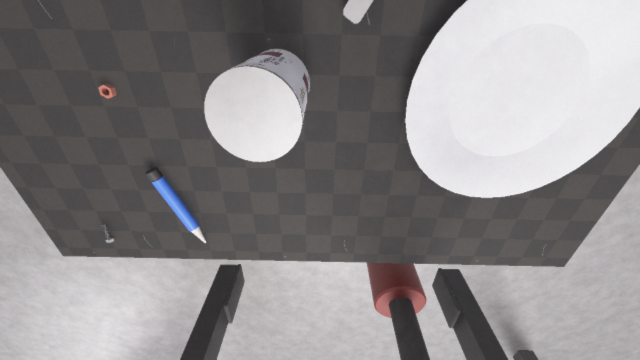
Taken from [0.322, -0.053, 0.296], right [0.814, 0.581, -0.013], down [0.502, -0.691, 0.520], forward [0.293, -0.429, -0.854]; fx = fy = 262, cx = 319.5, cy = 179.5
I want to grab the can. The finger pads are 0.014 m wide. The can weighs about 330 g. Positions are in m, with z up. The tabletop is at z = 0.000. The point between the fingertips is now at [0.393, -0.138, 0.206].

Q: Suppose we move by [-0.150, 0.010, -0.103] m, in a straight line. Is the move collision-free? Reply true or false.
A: false
